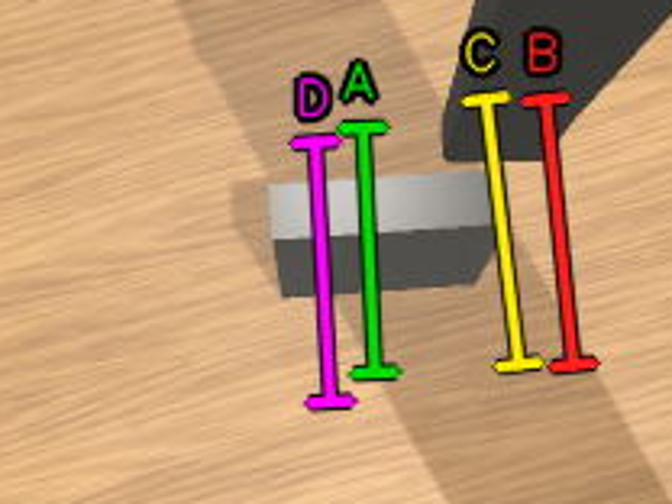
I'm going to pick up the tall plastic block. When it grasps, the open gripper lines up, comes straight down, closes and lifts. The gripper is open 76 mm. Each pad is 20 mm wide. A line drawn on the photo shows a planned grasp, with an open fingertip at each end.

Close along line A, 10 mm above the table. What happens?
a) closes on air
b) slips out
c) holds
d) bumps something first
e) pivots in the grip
c
